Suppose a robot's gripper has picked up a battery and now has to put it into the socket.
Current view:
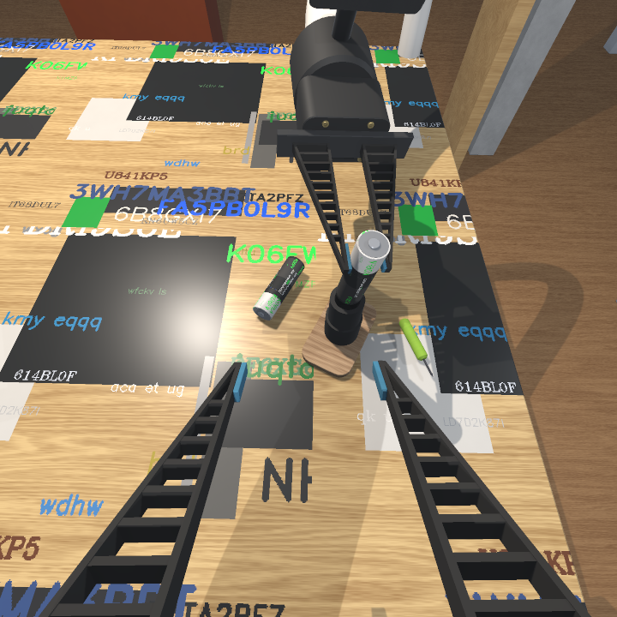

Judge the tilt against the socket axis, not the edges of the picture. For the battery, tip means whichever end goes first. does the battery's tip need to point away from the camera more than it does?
no
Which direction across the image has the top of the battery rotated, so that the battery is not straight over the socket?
Right
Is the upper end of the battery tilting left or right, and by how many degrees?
Right, 7.2 degrees
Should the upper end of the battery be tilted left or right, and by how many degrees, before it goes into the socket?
Left, 7.2 degrees
